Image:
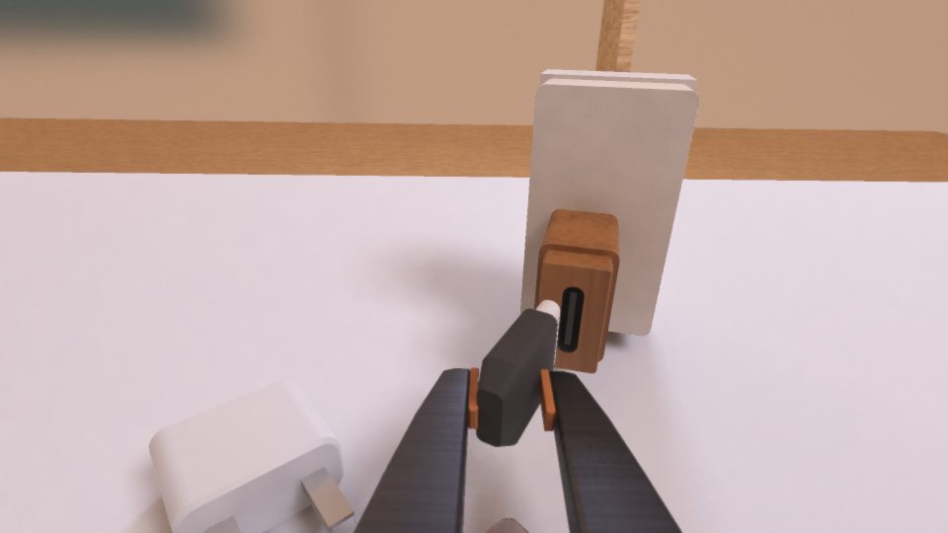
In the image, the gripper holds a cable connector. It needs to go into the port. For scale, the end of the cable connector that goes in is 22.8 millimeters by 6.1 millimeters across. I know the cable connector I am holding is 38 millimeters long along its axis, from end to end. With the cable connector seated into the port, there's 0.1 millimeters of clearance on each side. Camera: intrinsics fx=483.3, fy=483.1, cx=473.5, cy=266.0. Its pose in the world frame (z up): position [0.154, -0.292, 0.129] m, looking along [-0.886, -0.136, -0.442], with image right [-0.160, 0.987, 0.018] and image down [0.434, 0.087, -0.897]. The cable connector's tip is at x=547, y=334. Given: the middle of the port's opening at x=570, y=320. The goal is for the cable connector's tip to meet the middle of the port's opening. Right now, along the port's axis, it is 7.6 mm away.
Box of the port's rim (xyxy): [557, 286, 584, 352]
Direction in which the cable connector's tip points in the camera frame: [0.47, -0.39, 0.79]
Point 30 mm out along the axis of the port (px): x=561, y=385
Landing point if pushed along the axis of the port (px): x=550, y=320
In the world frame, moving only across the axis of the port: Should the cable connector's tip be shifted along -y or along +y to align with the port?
+y
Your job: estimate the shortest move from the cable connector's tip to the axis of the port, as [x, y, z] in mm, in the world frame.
[0.5, 5.7, 1.0]
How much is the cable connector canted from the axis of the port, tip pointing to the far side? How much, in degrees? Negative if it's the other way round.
-1
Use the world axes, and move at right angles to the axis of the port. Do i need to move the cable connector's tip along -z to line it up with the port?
No
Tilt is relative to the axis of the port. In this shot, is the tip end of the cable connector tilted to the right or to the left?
It's tilted to the right.
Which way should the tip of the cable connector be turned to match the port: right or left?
Left
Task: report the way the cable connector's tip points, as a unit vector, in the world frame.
[-0.95, 0.32, 0.01]
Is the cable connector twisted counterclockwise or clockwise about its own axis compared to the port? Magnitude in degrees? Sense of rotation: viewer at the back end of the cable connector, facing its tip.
0 degrees
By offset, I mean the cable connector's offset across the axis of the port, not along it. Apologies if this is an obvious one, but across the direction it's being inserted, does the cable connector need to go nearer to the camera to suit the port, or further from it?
nearer
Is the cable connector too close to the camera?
No.
